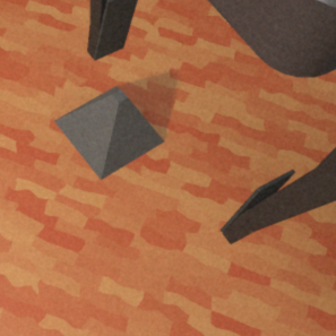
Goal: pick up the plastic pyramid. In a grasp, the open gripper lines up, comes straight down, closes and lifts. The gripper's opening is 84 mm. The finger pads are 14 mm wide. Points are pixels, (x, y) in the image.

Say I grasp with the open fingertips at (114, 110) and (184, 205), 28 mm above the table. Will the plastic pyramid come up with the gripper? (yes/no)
no
